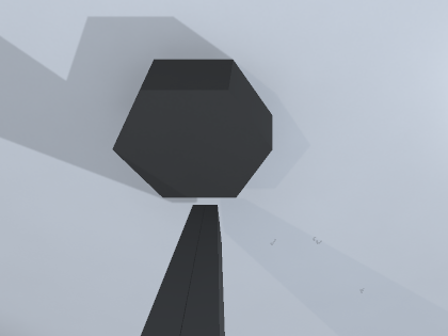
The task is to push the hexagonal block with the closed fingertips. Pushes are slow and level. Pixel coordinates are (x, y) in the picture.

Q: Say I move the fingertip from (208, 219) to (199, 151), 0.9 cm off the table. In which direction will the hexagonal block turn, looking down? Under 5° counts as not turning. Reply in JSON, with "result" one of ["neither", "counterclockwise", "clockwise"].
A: {"result": "neither"}
